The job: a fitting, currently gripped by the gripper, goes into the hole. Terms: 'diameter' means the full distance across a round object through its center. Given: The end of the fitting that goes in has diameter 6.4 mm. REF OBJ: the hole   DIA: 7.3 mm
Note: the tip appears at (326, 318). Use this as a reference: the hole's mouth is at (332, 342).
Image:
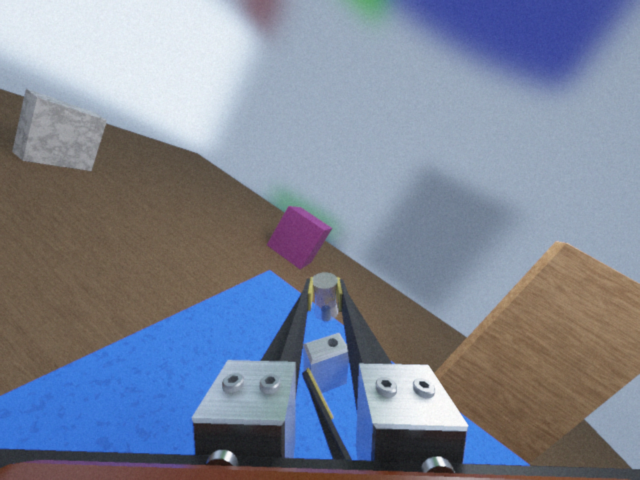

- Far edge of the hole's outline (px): (332, 338)
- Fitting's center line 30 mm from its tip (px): (324, 283)
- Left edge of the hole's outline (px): (327, 342)
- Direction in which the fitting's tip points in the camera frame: [0.04, 0.88, 0.47]
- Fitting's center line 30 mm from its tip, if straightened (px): (327, 282)
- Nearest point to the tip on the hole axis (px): (333, 329)
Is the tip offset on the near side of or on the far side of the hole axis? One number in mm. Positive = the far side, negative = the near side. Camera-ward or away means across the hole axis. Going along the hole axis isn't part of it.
9.8
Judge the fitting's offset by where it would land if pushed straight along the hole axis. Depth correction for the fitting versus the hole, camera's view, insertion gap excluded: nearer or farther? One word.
nearer
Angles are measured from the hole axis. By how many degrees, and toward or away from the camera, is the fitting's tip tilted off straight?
3 degrees, away from the camera.
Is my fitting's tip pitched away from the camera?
Yes.
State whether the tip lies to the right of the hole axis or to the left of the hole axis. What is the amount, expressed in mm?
Left, 5.1 mm
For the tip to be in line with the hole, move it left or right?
Right
